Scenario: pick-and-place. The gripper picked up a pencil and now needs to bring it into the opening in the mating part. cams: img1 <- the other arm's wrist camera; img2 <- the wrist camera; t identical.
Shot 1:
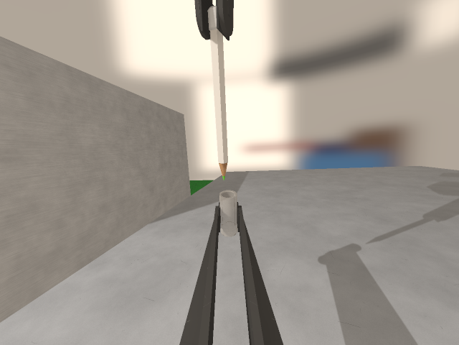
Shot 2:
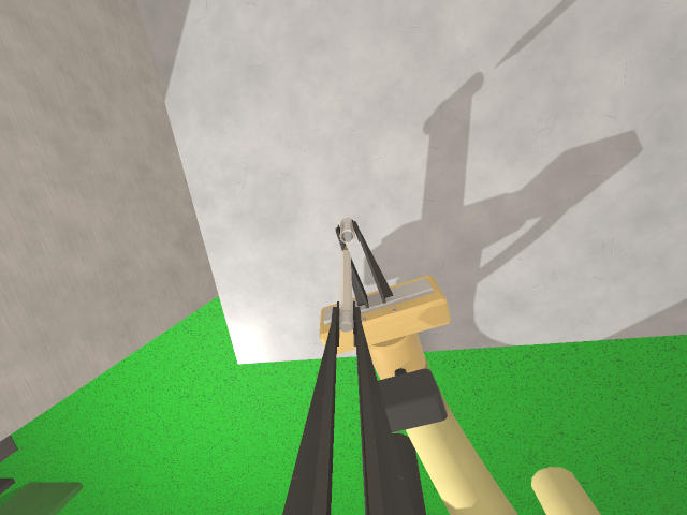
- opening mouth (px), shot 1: (228, 194)
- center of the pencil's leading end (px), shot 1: (224, 179)
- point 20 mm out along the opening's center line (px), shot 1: (227, 169)
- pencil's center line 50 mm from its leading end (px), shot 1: (220, 107)
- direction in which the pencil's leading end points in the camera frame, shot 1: [0.04, 0.92, 0.39]
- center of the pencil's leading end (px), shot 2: (345, 246)
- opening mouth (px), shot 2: (347, 236)
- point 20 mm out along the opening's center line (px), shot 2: (347, 245)
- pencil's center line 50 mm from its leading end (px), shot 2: (346, 277)
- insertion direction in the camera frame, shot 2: [0.00, -0.44, 0.90]
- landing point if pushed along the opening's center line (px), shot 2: (345, 240)
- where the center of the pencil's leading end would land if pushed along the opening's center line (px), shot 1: (224, 195)
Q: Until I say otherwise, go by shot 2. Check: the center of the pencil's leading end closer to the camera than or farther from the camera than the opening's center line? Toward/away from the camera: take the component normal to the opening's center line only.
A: farther
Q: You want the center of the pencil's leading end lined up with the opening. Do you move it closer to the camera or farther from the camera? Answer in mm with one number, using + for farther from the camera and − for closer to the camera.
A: -3.5
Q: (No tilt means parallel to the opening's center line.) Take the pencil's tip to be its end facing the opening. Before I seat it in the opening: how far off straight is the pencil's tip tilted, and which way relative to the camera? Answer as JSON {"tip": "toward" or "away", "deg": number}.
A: {"tip": "toward", "deg": 2}
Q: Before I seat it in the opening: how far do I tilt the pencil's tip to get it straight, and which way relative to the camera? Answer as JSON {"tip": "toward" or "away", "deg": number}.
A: {"tip": "away", "deg": 2}
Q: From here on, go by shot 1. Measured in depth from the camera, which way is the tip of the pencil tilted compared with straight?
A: Away from the camera
